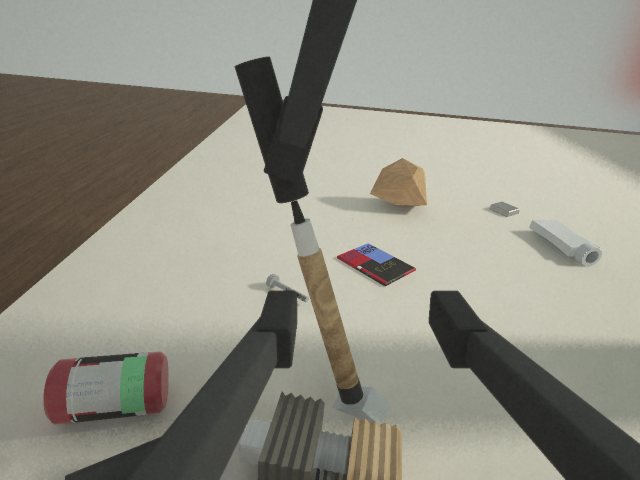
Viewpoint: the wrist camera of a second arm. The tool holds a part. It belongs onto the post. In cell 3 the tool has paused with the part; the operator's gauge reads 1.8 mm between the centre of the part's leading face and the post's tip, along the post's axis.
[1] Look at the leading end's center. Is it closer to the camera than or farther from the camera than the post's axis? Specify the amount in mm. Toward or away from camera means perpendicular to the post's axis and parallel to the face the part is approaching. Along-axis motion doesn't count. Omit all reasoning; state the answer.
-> 0.0 mm
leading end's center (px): (292, 197)
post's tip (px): (294, 201)
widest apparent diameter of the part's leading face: 33 px
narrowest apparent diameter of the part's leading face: 7 px
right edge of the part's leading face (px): (308, 192)
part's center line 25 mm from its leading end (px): (275, 138)
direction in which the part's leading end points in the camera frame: [0.26, 0.92, 0.31]
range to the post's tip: 17.7 cm
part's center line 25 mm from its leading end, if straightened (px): (275, 138)
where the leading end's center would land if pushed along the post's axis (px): (294, 201)
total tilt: 0°
